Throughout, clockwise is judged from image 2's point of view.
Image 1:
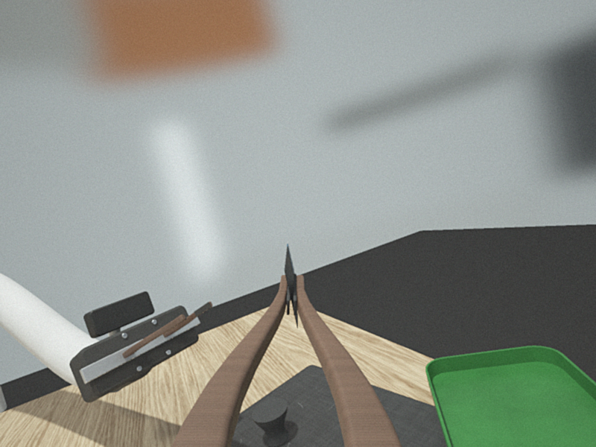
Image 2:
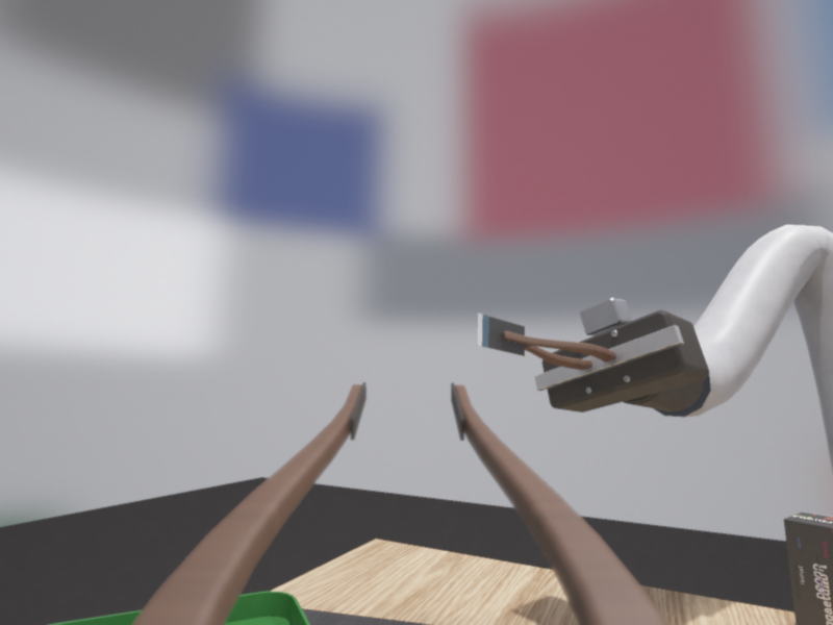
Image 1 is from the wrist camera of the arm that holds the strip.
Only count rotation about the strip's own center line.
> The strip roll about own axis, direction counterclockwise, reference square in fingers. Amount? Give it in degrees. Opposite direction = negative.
-12
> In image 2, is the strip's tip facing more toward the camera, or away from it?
Toward
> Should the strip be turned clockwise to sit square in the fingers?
No
